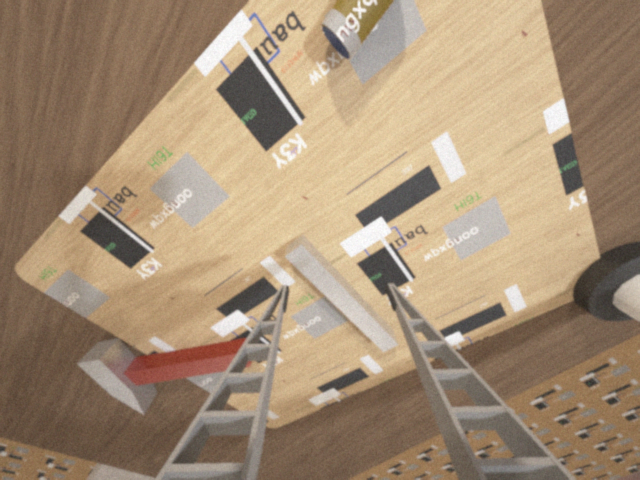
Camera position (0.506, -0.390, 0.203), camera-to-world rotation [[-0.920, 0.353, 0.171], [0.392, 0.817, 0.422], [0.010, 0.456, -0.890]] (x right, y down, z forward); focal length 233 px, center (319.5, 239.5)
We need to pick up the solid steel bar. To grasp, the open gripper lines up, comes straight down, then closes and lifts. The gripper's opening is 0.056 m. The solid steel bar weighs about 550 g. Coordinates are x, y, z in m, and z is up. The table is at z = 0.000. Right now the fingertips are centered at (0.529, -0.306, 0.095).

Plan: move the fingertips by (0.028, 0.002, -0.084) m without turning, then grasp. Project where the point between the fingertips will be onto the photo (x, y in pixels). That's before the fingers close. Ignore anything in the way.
(303, 241)

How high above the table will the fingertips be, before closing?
0.011 m

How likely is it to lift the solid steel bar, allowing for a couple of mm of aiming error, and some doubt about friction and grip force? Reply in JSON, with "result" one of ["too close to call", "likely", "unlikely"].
{"result": "unlikely"}

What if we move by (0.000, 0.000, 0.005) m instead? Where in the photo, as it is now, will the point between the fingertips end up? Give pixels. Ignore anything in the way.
(337, 293)

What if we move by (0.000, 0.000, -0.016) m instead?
(335, 271)

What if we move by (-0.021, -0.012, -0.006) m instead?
(362, 253)

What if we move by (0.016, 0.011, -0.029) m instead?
(318, 280)

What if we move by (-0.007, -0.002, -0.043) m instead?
(340, 245)

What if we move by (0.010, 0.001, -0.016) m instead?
(321, 277)

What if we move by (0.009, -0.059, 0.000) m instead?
(274, 203)

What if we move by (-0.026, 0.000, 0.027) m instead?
(394, 306)
